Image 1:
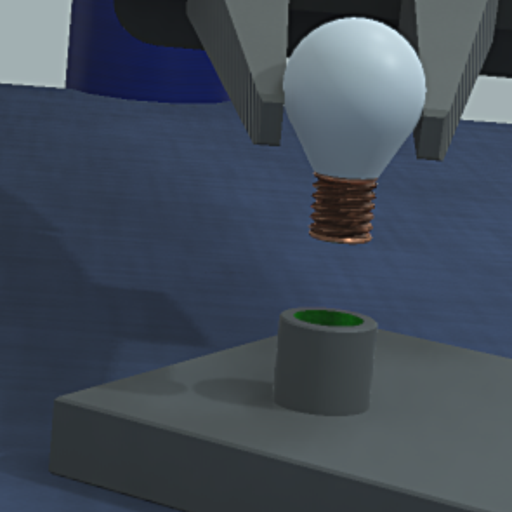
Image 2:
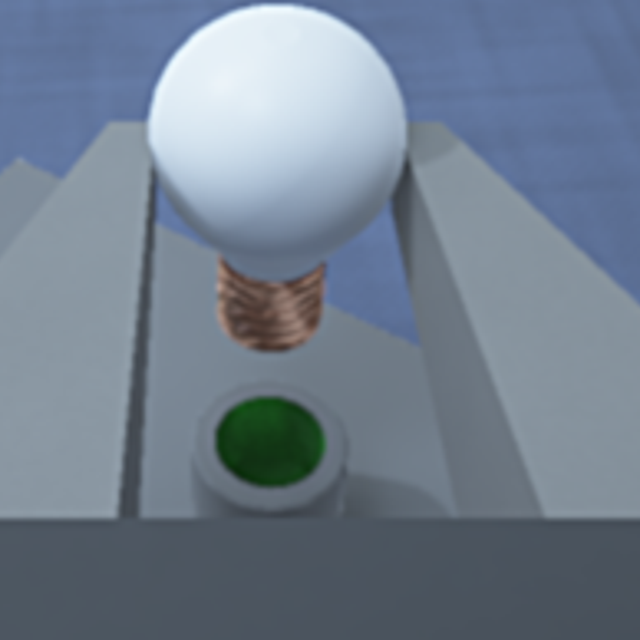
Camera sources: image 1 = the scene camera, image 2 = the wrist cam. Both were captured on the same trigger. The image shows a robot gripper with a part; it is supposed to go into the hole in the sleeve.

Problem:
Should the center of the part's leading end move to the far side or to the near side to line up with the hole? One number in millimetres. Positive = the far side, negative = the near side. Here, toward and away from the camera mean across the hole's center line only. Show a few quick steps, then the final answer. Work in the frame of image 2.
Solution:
Image 2: leading end at (269, 315), hole at (269, 440)
Image 1: leading end at (339, 238), hole at (328, 318)
Let g be the gap along the axis, d the offset away from image 2's camera, and s the offset to the right in image 2
s ≈ -0.7 mm
In image 2 it looks 13.6 mm out along the axis: 0.6 g + 0.8 d = 13.6
In image 1 it looks 14.6 mm out along the axis: 0.98 g - 0.22 d = 14.6
Solving: g = 16.0 mm, d = 5.0 mm
Answer: -5.0

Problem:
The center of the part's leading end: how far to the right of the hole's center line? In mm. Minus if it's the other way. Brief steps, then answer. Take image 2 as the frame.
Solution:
Leading end at (269, 315), hole at (269, 440)
Gap along the axis ≈ 16.1 mm
Pushed straight in, it lands at (265, 406)
Its miss has a component of 5.5 px left
Scale that way ≈ 8.49 px/mm
Offset = 5.5 / 8.49 = 0.6 mm
Answer: -0.6

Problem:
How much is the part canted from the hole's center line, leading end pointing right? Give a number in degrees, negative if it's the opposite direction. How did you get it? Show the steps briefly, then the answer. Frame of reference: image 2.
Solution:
Leading end at (269, 315)
30 mm back along its center line: (278, 112)
If it were straight, that would be at (278, 112)
The difference has a component of 0.0 px left
At about 10.08 px/mm, that's 0.0 / 10.08 = 0.0 mm
Its upper end leans asin(0.0 / 30) = 0° that way
Answer: 0

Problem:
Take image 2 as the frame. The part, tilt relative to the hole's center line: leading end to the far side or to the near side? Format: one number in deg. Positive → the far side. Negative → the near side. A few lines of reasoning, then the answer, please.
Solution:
If it were straight, the part would be seen about 41° from end-on
It's seen about 41° from end-on
Its upper end leans 41 - 41 = 0°
Answer: 0
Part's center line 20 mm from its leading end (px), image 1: (350, 129)
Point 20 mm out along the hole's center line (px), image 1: (339, 211)
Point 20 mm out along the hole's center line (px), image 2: (275, 326)
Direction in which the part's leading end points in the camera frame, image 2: [0.00, 0.79, 0.62]
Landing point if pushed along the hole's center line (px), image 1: (331, 324)
